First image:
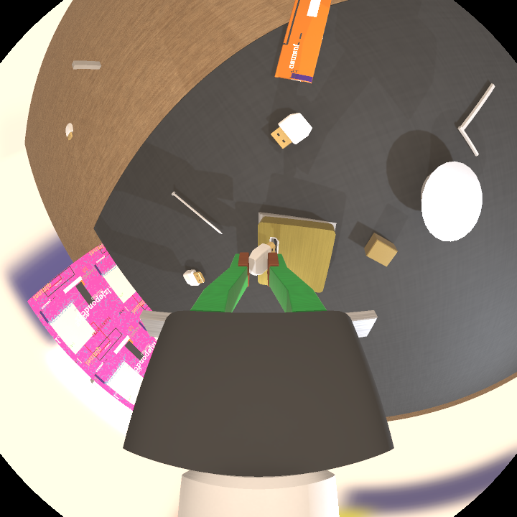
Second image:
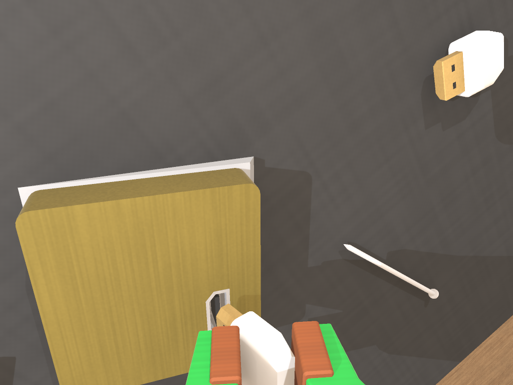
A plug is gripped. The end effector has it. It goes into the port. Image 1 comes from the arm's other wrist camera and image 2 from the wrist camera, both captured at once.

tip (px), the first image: (272,249)
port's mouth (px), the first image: (274,246)
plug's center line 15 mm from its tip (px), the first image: (261,259)
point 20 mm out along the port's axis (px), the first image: (269,260)
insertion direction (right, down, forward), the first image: [0.24, -0.53, 0.82]
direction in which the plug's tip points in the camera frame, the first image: [0.58, -0.47, 0.67]
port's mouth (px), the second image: (218,314)
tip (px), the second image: (223,326)
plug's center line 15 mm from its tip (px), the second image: (256,355)
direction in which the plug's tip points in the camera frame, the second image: [-0.64, -0.27, 0.72]
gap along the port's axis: 5.4 mm
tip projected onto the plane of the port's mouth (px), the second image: (218,314)
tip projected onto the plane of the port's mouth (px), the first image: (274,246)
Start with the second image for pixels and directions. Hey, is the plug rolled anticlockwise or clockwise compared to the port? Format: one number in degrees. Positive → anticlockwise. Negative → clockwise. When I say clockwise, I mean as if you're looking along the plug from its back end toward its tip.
0
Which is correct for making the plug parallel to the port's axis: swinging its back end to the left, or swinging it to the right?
left
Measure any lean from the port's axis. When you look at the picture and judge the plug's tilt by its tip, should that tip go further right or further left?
The tip should go further right.
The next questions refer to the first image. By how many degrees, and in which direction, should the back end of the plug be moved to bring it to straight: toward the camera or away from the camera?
8°, toward the camera
